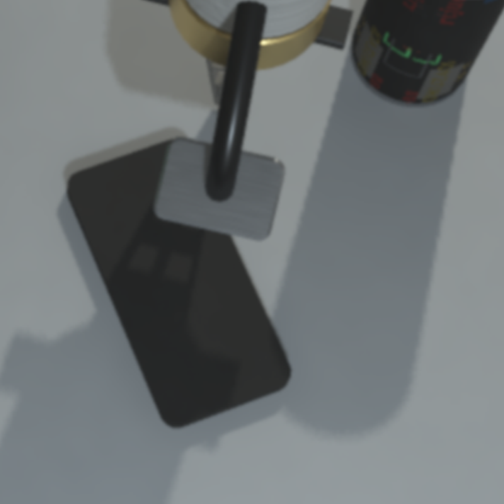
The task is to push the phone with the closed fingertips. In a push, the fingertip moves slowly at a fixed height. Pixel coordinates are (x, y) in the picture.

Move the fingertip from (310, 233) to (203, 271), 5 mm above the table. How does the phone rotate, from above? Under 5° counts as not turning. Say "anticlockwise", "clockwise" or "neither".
neither
